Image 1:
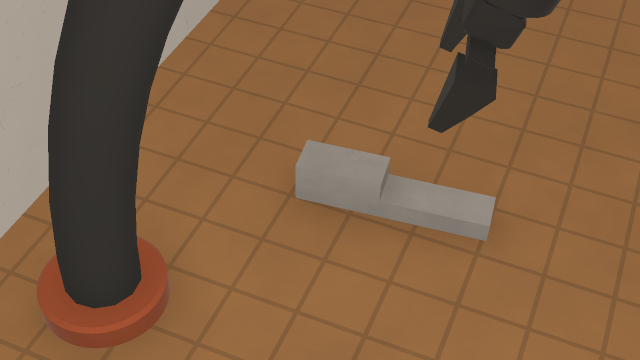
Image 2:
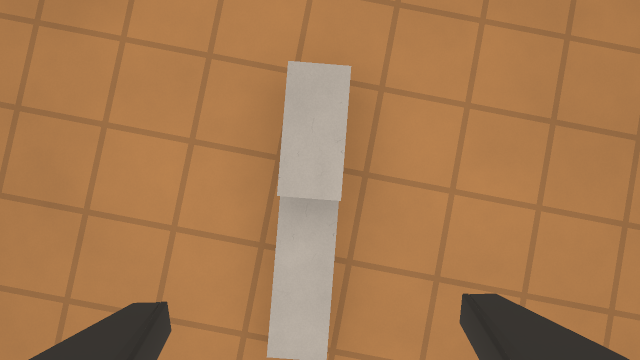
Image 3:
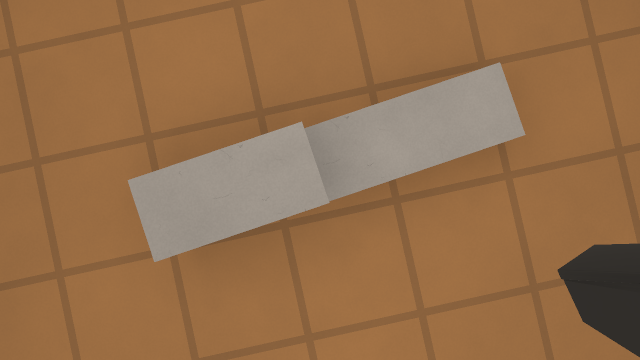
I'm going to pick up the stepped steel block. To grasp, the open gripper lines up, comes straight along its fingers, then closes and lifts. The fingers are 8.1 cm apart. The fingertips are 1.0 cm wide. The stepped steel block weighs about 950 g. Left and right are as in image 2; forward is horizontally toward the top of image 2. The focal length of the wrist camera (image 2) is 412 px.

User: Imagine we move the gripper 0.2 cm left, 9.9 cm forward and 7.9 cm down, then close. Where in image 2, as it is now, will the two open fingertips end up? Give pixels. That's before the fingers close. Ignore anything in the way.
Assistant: (227, 59) and (396, 56)

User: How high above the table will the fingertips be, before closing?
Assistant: 4.3 cm

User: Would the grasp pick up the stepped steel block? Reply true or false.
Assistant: false

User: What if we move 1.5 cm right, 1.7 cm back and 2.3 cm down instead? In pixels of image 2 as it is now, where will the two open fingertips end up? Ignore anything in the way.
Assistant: (238, 348) and (480, 342)

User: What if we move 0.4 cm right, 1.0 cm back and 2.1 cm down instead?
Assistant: (203, 327) and (449, 320)

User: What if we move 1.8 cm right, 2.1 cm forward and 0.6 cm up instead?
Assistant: (233, 242) and (535, 235)

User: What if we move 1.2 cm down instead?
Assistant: (183, 304) and (446, 297)

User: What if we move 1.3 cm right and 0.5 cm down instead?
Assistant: (220, 310) and (498, 303)

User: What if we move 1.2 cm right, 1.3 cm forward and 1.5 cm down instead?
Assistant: (226, 260) and (480, 254)

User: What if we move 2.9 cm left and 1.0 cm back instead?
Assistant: (62, 353) and (355, 345)

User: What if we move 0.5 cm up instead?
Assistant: (163, 320) and (466, 312)
